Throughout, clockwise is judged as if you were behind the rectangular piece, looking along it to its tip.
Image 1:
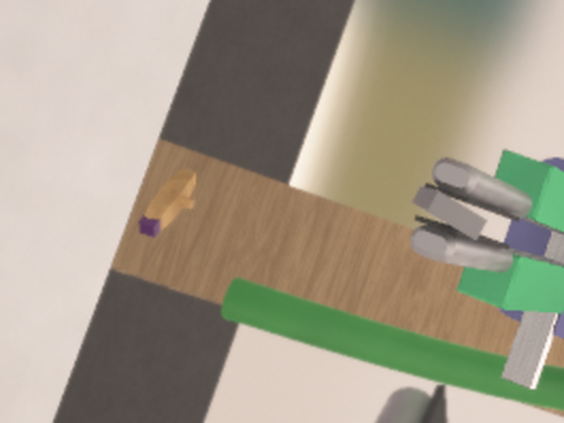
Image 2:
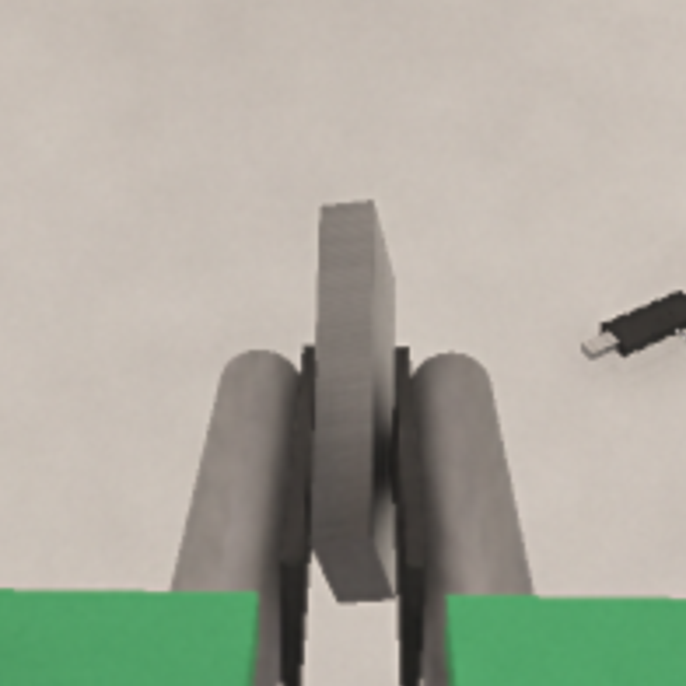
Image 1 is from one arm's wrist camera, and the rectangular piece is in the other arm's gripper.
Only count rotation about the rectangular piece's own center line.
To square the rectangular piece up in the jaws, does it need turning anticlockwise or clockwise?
Clockwise
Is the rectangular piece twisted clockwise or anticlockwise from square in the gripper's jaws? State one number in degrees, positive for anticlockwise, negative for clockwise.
11
